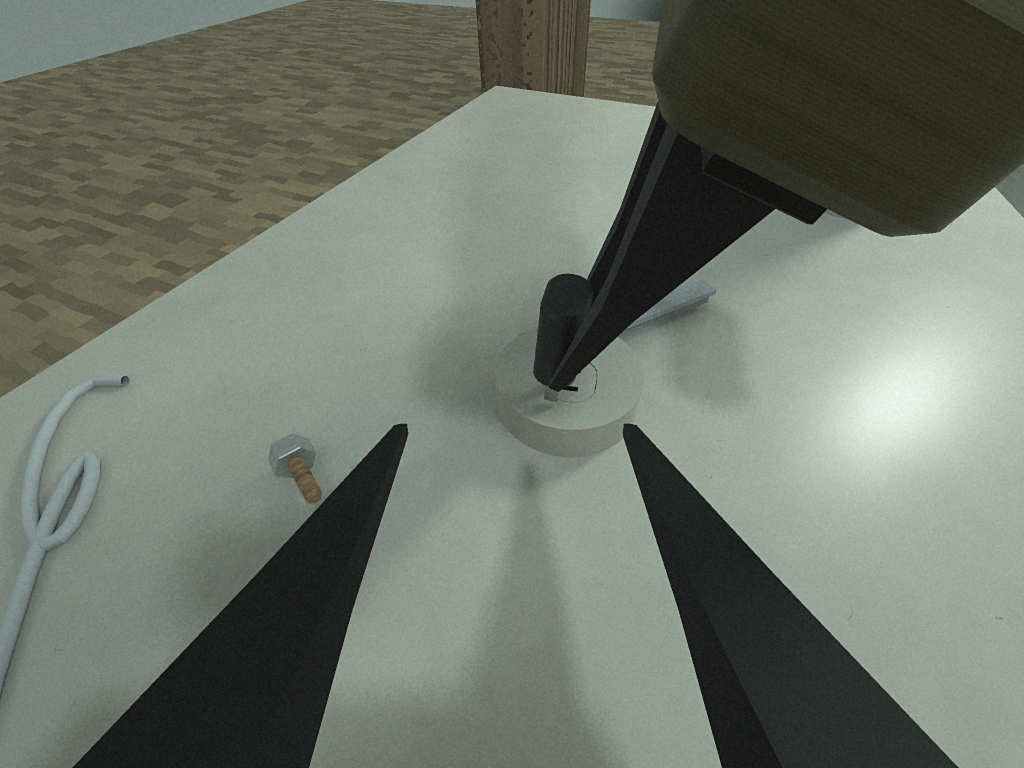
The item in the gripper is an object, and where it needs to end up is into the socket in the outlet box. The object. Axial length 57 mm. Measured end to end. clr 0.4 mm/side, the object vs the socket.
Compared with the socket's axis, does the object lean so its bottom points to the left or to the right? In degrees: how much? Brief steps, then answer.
Bottom at [552, 390]
50 mm back along its center line: [566, 308]
If it were straight, that would be at [556, 309]
The difference has a component of 8.9 px to the right
At about 2.46 px/mm, that's 8.9 / 2.46 = 3.6 mm
Its upper end leans asin(3.6 / 50) = 4° that way, so its bottom points to the left
So: left, 4°
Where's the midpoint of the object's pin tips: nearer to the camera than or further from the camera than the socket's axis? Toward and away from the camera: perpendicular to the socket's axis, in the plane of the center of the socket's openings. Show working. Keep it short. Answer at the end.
Bottom at [552, 390], socket at [571, 379]
Gap along the axis ≈ 1.7 mm
Pushed straight in, it lands at [552, 392]
Its miss has a component of 15.2 px nearer to the camera
Scale that way ≈ 1.5 px/mm
Offset = 15.2 / 1.5 = 10.1 mm
So: nearer
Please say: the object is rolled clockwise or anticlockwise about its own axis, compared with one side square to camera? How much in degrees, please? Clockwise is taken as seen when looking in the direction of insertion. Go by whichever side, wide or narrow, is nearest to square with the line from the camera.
clockwise, 4°
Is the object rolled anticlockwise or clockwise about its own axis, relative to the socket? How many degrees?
clockwise, 1°
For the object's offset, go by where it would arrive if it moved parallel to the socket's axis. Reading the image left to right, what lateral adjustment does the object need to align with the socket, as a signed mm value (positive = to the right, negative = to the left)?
+8.7 mm
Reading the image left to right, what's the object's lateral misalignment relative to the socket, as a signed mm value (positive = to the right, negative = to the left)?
-8.7 mm
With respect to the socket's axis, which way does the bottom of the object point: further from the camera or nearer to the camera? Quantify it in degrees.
nearer, 1°
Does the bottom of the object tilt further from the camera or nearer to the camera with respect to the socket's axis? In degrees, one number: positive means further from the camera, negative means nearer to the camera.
-1
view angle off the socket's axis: 43°
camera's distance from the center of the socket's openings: 23.9 cm
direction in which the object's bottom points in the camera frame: [-0.05, 0.68, 0.73]
